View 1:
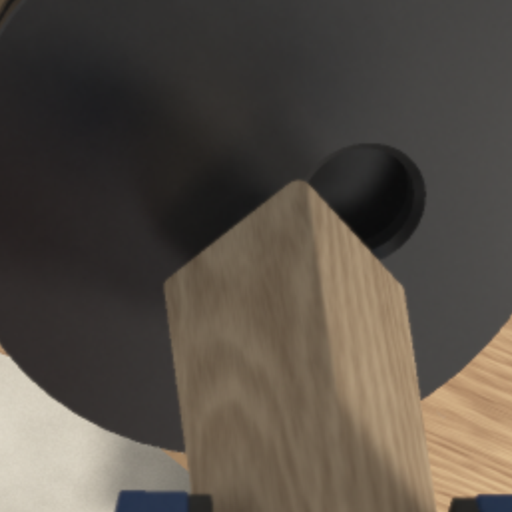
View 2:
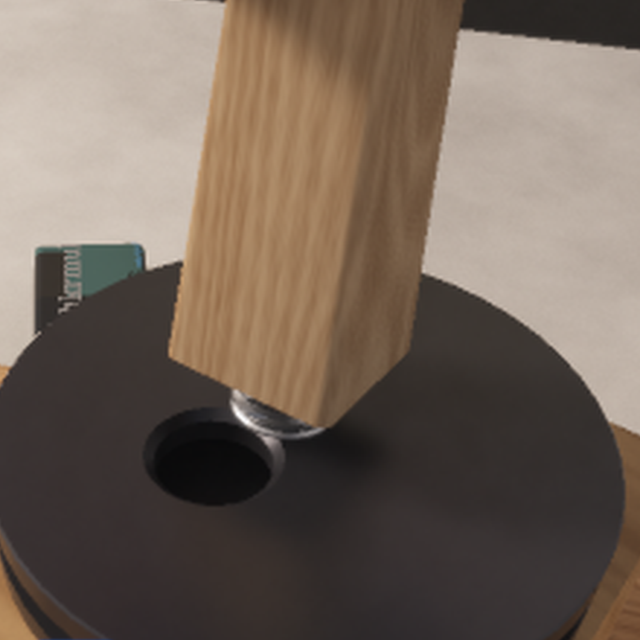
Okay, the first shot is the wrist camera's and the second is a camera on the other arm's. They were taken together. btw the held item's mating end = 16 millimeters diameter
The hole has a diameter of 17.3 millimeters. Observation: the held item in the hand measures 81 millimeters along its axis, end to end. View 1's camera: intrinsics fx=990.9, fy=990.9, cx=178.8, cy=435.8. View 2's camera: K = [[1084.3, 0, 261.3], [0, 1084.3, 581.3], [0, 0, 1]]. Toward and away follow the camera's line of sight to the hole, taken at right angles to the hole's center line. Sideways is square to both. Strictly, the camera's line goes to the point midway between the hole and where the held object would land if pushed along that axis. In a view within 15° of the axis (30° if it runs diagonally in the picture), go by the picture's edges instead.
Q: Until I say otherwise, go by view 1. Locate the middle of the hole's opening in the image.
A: [359, 207]
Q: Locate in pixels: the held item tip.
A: [279, 252]
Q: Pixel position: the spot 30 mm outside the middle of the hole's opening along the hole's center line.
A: [411, 313]
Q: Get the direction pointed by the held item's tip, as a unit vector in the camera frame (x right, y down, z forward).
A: [0.00, -0.67, 0.74]
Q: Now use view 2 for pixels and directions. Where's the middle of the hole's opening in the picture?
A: [214, 454]
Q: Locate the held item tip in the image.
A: [282, 408]
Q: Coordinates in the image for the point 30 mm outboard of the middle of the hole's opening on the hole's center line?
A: [219, 275]
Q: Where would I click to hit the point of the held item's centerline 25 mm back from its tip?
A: [307, 255]
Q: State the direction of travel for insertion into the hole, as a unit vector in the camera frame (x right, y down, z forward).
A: [-0.05, 0.63, 0.77]
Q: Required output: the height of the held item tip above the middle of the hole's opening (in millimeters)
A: 1
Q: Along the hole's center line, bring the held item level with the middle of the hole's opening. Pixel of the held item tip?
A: [282, 413]
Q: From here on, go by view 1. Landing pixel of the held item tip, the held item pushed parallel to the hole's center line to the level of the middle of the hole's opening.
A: [278, 250]
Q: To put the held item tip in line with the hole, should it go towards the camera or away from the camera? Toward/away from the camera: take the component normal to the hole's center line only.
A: Towards
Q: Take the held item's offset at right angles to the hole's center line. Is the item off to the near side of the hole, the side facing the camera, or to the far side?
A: far
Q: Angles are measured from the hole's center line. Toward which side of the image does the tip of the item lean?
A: Right
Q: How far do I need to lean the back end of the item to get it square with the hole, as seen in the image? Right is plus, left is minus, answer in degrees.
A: 6°
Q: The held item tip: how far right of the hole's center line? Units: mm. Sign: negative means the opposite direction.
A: -14
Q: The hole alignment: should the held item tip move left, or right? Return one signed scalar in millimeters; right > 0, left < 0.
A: 14
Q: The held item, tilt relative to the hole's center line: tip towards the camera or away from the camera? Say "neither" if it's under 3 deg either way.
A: neither
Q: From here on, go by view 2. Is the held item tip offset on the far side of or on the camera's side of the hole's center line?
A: Far side
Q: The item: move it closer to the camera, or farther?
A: Closer
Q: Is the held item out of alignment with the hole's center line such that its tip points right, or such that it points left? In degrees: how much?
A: 3 deg left
